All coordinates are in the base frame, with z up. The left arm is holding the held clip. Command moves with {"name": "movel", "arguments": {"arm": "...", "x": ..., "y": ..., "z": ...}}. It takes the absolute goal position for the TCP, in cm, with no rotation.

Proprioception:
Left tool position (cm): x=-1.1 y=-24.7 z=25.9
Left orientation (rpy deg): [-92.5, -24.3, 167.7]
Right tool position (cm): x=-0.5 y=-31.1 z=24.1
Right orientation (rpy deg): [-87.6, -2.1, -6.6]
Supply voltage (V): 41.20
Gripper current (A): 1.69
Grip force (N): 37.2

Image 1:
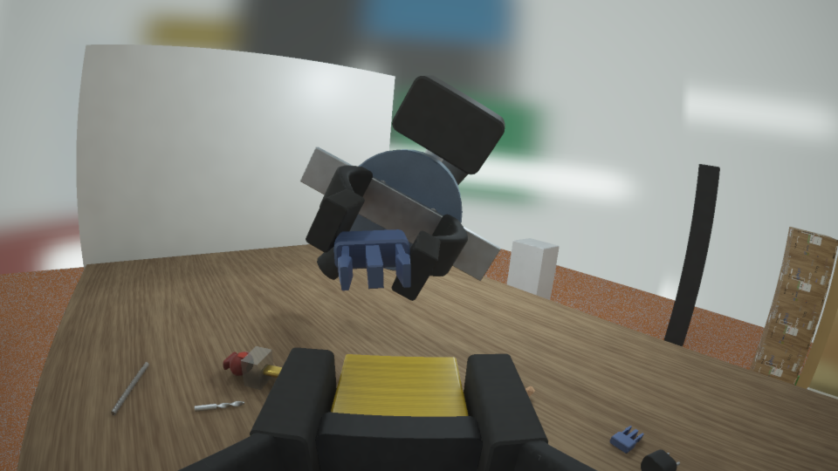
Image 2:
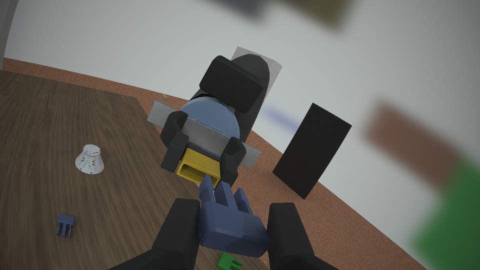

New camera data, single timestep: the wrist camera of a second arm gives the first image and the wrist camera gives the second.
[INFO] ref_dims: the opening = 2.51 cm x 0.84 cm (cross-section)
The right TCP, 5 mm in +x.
{"name": "movel", "arguments": {"arm": "right", "x": 0.0, "y": -31.1, "z": 24.1}}
